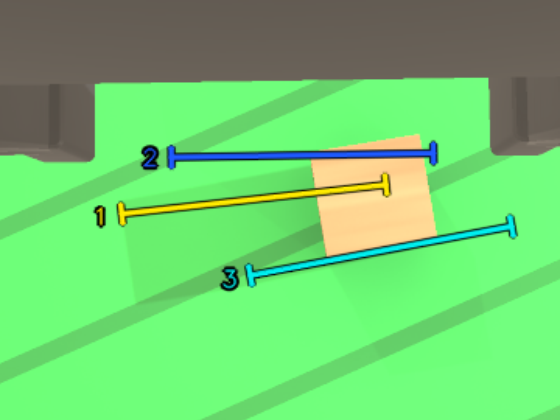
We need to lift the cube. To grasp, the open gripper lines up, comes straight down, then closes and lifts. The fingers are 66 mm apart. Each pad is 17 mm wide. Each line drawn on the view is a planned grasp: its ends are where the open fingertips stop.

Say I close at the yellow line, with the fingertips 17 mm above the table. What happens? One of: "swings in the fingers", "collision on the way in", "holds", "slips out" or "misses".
collision on the way in
